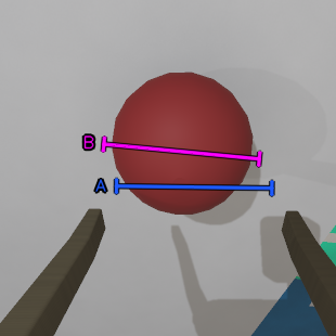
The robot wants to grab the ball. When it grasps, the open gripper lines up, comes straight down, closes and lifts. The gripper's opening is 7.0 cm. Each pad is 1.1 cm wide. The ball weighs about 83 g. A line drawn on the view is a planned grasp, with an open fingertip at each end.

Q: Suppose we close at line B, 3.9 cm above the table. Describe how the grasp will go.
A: It's held firmly, and lifts cleanly.
